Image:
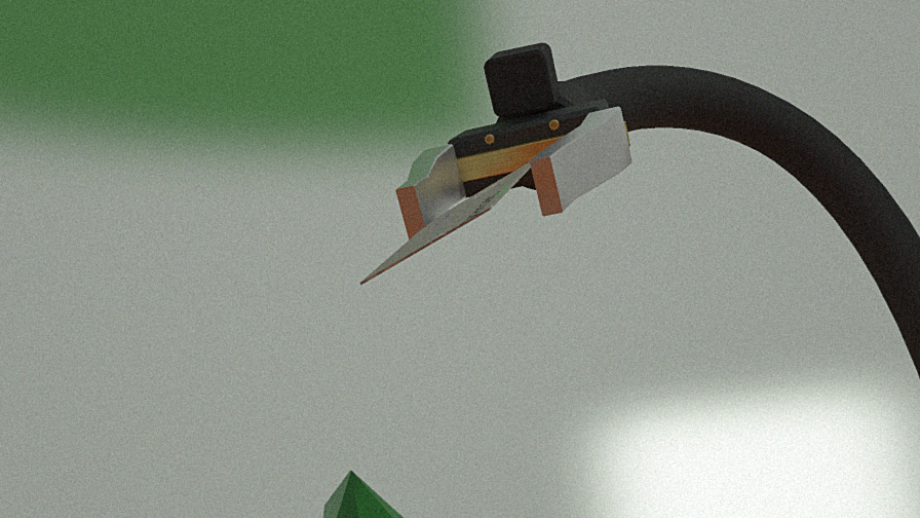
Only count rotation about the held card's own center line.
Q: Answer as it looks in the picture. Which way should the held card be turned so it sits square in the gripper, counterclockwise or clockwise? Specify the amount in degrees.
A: 18 degrees clockwise

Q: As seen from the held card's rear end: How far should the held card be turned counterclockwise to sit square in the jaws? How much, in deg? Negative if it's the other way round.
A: 18
